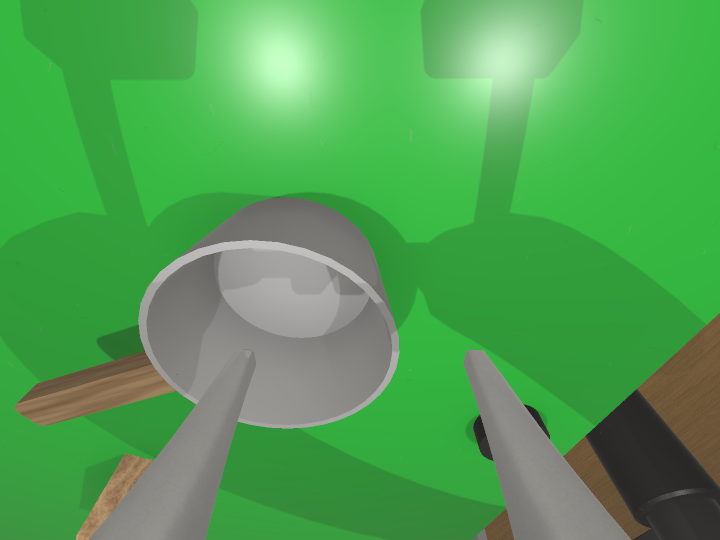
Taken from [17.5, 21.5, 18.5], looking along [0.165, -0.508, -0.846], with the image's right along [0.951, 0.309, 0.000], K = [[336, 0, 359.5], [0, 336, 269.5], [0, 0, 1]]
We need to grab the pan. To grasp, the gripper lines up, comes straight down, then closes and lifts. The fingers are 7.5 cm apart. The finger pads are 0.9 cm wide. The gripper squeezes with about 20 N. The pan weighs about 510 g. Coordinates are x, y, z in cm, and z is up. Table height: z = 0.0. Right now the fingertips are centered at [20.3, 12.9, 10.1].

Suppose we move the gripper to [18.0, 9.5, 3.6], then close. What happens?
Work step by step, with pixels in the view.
Open fingertips: [236, 302] and [369, 302]
Their height above the table: 3.6 cm
Way in: a finger hits the pan at [389, 338].
Answer: A finger hits the pan on the way in.
